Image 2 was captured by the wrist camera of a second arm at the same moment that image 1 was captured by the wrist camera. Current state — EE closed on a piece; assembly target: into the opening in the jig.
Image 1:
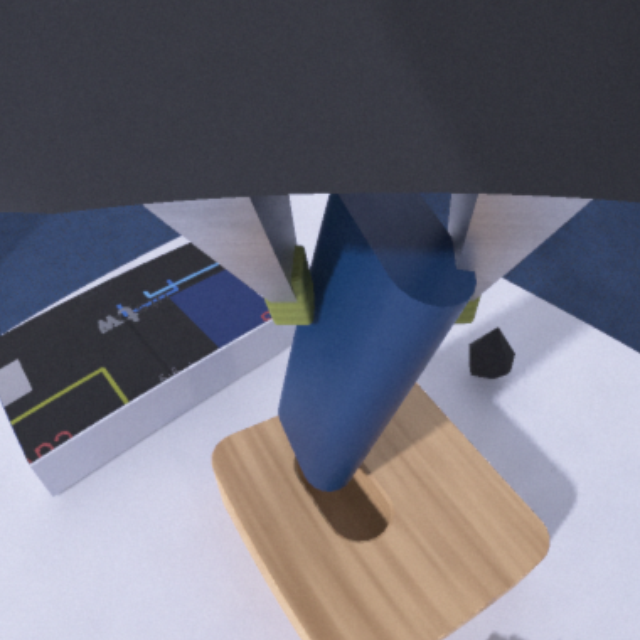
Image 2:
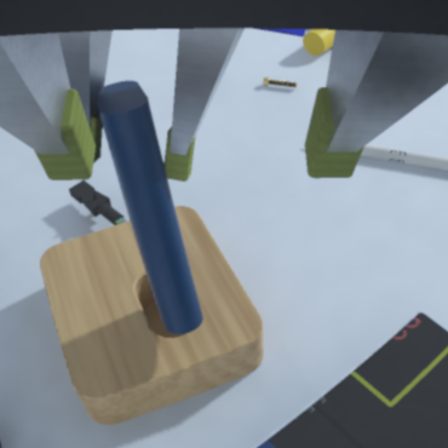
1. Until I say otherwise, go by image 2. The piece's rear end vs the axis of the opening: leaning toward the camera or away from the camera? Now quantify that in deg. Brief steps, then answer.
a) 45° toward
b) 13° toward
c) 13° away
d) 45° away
If it were straight, the piece would be seen about 38° from end-on
It's seen about 51° from end-on
Its rear end leans 51 - 38 = 13° away from the camera, so its tip points toward the camera
Final answer: c
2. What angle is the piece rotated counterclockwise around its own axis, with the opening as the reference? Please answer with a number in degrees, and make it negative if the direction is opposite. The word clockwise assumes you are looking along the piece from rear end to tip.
-4
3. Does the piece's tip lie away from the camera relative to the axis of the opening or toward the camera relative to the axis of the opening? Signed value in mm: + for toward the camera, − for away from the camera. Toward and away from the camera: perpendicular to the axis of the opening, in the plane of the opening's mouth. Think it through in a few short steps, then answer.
Image 2: tip at (177, 306), opening at (164, 301)
Image 1: tip at (314, 439), opening at (342, 487)
Let g be the gap along the axis, d the offset away from image 2's camera, and s the offset to the right in image 2
s ≈ 4.8 mm
In image 2 it looks -2.9 mm out along the axis: 0.63 g + 0.78 d - 0.01 s = -2.9
In image 1 it looks 12.8 mm out along the axis: 0.49 g - 0.78 d - 0.39 s = 12.8
Solving: g = 10.6 mm, d = -12.2 mm
Final answer: 12.2
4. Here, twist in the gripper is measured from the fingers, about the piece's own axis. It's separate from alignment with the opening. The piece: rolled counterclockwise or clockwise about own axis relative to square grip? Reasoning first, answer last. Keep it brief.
Across its tip, its midline runs from (159, 312) to (195, 300)
Square in the fingers, that would run from (159, 306) to (196, 306)
So it's rolled about 28° counterclockwise
Final answer: Counterclockwise
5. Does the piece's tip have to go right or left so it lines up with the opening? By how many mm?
Left, 4.8 mm
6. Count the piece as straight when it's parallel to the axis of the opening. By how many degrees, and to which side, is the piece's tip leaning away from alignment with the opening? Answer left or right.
4 degrees, right
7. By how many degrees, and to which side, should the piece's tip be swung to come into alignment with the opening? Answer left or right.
4 degrees, left
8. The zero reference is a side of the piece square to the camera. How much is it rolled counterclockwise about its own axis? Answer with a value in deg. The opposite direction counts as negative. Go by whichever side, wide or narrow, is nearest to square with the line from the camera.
4
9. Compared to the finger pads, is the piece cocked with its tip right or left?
Right
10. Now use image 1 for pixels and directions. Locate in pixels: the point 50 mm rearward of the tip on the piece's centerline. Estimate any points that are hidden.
(352, 345)
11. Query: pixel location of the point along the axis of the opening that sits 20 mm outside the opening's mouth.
(346, 451)
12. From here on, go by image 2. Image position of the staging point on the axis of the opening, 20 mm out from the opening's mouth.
(157, 268)
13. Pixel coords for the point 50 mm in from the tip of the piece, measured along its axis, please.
(145, 192)
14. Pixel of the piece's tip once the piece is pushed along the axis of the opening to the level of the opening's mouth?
(180, 322)
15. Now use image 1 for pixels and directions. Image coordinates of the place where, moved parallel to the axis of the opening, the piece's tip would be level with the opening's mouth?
(314, 458)
